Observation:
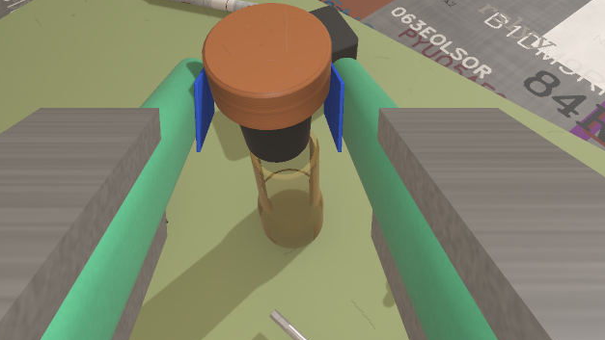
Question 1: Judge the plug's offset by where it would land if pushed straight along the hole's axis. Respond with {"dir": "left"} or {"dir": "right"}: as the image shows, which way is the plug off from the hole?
{"dir": "left"}

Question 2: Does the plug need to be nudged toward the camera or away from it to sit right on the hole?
Away from it

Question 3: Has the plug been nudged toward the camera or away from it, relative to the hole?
Toward it

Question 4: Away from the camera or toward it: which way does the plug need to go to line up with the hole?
away
